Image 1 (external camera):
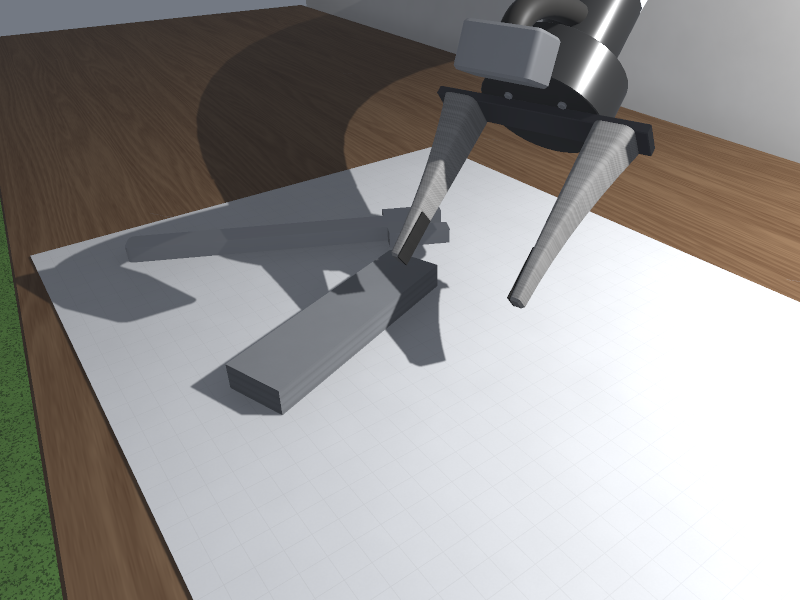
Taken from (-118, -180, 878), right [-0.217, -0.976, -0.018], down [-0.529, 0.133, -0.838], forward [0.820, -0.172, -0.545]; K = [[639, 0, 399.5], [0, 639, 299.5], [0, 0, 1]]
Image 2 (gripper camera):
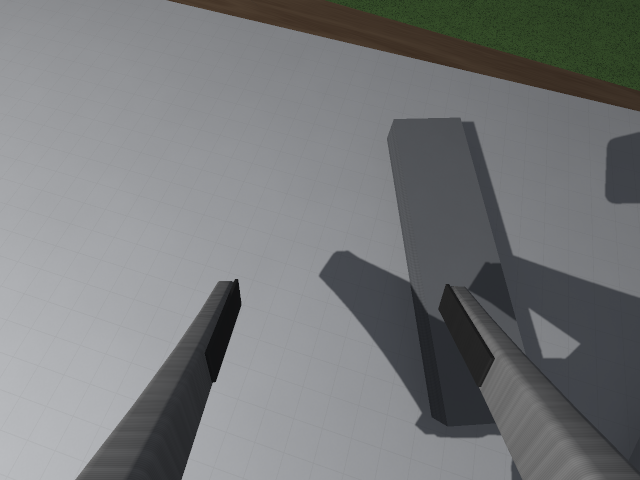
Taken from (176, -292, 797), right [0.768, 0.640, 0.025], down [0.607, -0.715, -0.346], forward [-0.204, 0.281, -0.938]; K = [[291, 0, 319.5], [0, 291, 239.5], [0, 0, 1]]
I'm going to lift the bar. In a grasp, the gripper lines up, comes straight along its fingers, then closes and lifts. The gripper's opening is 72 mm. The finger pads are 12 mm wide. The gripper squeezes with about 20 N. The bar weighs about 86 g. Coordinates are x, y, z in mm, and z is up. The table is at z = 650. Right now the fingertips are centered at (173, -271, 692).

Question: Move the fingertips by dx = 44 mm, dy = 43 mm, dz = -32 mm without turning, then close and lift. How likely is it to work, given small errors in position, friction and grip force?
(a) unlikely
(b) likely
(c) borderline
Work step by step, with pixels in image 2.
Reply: Open fingertips: (389, 293) and (541, 296)
Their height above the table: 11 mm
Way in: clear.
The fingers overlap it by 16 mm from their tips.
Width at the pads: 39 mm
Once gripped, the pads press on it about 5° from head-on.
Weight: about 86 g
Center of mass: (447, 248)
The pads can hold that.
Answer: b
